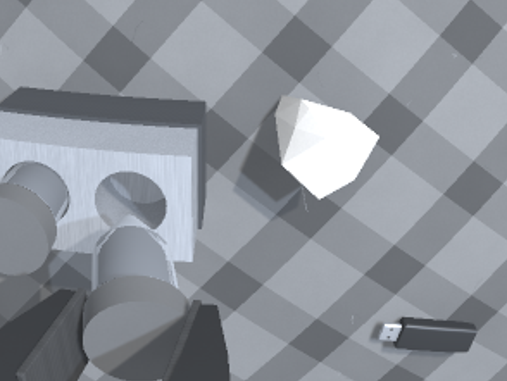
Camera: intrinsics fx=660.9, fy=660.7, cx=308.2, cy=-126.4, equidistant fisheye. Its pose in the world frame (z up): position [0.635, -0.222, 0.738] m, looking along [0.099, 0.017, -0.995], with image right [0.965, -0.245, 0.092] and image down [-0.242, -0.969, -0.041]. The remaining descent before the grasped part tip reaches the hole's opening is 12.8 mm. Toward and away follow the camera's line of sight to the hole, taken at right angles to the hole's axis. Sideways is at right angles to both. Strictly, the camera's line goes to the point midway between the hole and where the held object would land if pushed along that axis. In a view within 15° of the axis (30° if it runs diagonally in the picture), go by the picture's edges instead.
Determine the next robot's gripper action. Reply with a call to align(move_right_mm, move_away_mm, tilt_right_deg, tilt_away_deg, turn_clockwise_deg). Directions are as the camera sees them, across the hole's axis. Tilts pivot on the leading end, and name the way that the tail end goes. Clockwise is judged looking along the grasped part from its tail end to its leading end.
align(-1.4, 1.5, -12, 0, 0)
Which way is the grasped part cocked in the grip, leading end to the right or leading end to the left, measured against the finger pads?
left
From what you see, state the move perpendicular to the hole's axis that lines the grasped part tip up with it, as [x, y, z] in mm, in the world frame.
[-2.0, -0.4, 0.0]
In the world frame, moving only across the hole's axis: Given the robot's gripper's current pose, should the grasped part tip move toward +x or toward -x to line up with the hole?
-x
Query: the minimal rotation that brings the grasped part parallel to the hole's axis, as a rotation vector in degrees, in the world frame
[-7, -10, 0]
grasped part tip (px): (129, 222)
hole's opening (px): (130, 203)
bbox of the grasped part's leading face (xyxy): [120, 214, 138, 229]
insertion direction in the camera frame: [-0.09, 0.04, 0.99]
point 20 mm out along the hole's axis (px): (117, 238)
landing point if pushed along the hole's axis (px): (136, 201)
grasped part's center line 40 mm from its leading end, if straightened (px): (98, 309)
